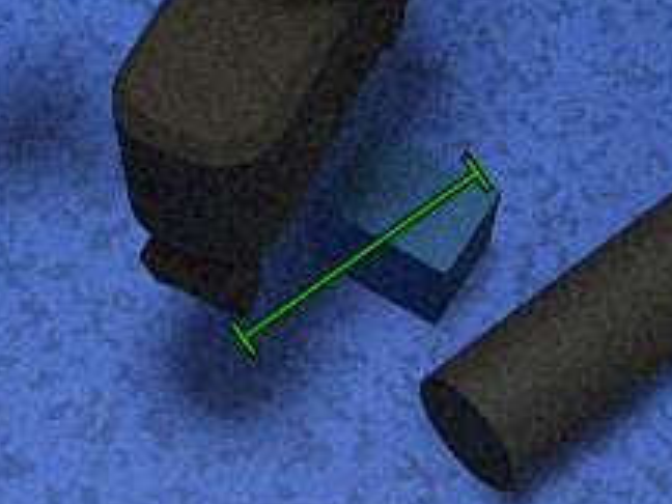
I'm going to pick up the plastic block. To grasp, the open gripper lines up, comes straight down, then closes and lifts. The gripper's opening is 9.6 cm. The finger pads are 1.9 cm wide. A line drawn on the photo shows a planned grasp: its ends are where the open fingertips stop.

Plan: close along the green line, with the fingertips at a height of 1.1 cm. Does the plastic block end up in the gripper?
Yes.
